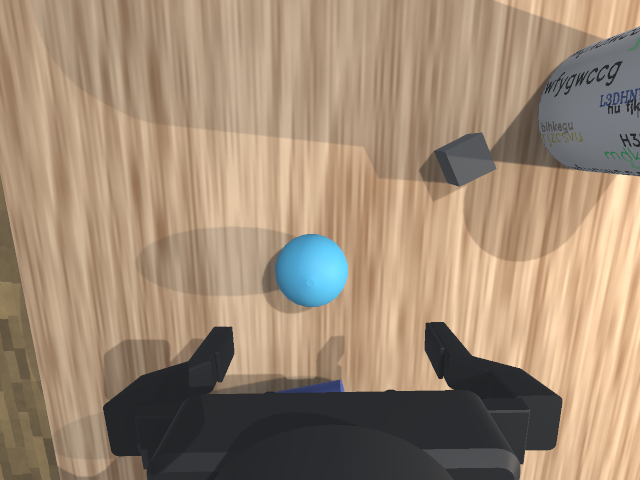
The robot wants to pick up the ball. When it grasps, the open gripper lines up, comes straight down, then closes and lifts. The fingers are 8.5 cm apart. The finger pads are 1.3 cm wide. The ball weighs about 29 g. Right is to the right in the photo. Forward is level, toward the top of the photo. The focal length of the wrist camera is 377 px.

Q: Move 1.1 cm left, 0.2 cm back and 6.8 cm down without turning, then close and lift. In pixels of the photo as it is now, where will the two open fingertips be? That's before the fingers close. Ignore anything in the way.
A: (241, 289) and (377, 286)

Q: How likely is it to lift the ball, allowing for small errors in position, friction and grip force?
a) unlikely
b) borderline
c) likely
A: c
